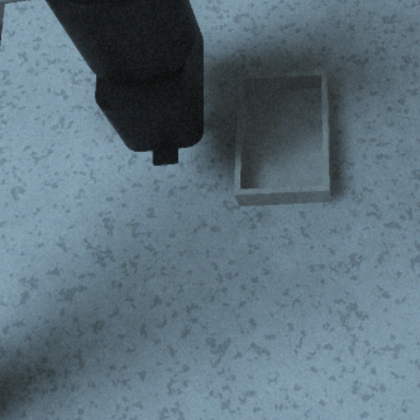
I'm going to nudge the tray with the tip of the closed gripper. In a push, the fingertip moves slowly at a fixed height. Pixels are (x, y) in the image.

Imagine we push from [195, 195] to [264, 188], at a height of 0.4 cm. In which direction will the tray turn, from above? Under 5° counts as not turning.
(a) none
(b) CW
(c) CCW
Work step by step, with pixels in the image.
In the image, it goes mostly right.
The center of mass is at [284, 139].
The push's line passes below the center of mass.
Pushing right, below the center of mass, turns it counterclockwise.
Answer: c
